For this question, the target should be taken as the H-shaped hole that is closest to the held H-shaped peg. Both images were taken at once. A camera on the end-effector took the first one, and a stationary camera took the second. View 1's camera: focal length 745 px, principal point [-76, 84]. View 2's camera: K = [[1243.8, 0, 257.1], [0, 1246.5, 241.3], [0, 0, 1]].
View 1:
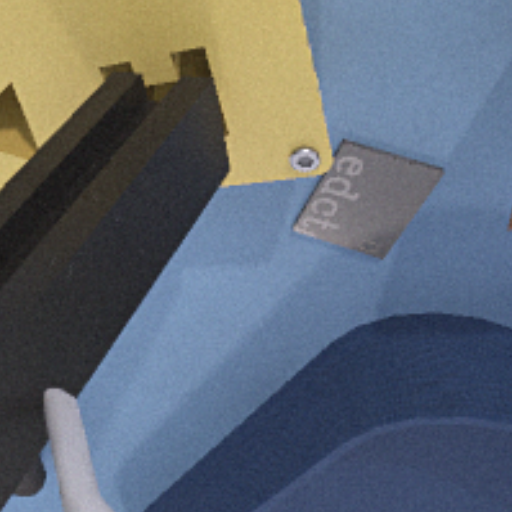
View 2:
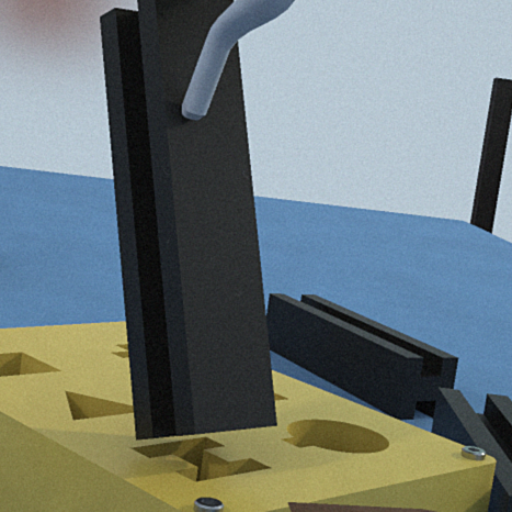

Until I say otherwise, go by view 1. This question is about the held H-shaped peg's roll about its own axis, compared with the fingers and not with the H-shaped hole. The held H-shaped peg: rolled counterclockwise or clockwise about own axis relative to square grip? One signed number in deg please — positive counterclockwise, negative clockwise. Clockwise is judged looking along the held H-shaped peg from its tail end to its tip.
23
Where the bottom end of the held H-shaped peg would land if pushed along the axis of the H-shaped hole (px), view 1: [172, 103]
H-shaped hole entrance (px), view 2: [200, 458]
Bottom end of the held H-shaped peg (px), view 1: [171, 119]

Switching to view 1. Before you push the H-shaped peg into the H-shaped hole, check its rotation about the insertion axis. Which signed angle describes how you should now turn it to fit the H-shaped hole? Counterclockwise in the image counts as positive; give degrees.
+5°

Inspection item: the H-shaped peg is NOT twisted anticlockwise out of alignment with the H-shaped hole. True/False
True
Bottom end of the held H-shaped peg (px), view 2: [206, 433]
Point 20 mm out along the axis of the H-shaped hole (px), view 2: [212, 374]
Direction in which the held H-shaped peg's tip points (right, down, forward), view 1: [0.63, -0.51, 0.59]
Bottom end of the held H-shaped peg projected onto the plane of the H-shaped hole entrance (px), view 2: [202, 461]

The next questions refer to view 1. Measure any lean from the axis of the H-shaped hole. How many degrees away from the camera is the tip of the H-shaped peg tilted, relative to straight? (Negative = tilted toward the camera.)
-6°
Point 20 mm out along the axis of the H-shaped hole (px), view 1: [156, 151]
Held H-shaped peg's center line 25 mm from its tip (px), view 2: [196, 324]

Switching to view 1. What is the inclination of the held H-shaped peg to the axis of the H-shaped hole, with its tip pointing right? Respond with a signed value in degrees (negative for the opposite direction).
21
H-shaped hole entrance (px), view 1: [163, 101]
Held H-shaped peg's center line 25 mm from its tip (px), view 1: [117, 185]
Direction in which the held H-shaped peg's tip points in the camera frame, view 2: [0.10, 0.98, -0.14]
